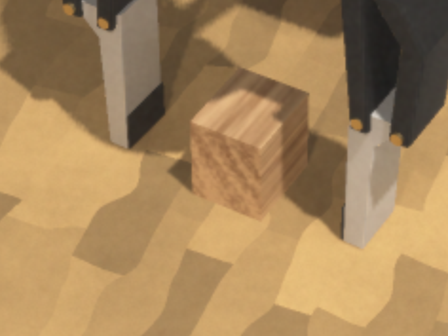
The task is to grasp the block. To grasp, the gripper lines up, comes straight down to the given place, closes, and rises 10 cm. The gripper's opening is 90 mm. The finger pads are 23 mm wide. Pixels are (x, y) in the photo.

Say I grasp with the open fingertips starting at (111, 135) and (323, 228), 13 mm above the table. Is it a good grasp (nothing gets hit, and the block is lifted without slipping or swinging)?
Yes
